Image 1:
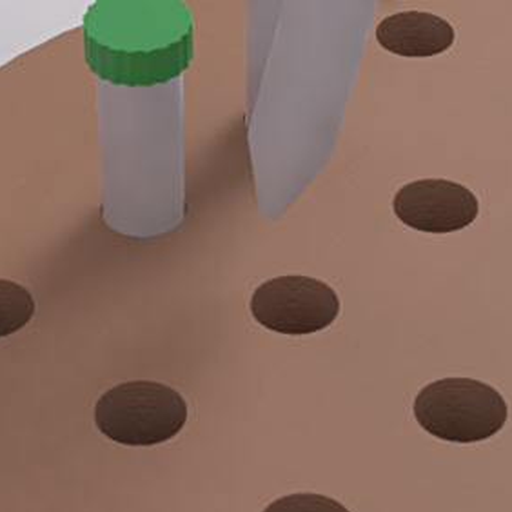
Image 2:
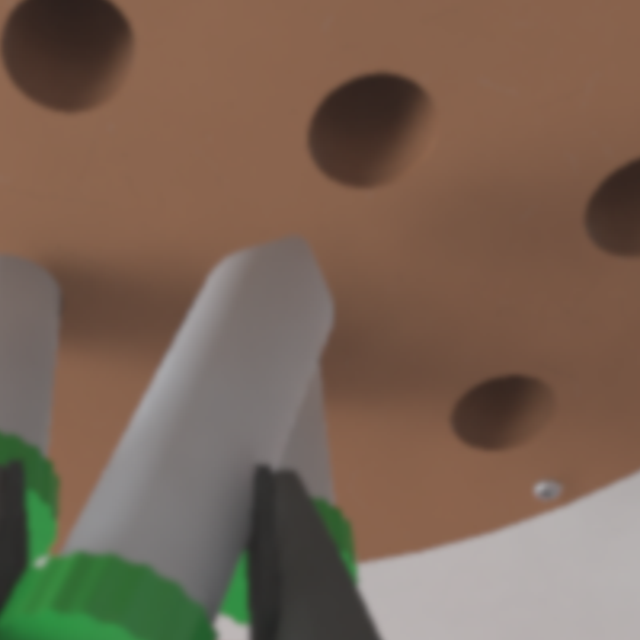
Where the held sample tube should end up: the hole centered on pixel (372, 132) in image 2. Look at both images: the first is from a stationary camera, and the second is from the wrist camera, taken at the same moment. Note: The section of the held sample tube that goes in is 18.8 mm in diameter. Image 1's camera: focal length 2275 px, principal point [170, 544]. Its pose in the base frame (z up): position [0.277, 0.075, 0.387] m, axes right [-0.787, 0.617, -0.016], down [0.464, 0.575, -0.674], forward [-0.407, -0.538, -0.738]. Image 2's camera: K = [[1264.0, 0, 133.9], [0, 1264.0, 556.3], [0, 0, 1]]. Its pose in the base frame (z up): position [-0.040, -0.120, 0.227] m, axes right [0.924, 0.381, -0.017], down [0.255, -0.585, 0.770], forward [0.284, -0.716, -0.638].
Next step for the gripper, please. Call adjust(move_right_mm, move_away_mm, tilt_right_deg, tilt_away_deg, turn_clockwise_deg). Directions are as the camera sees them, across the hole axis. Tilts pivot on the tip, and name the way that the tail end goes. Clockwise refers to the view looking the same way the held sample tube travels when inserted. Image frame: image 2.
adjust(13.8, -9.1, 15, 10, 0)
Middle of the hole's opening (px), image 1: [294, 304]
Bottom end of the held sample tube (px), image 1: [270, 214]
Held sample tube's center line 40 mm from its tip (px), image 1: [318, 45]
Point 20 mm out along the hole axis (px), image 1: [296, 233]
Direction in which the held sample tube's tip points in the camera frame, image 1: [-0.23, 0.80, 0.56]
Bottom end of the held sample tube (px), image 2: [295, 249]
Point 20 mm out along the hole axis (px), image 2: [387, 212]
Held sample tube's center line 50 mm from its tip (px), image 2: [203, 446]
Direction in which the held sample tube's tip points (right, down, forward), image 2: [0.31, -0.66, 0.68]
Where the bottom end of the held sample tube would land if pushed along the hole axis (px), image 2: [290, 201]
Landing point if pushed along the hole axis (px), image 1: [269, 257]
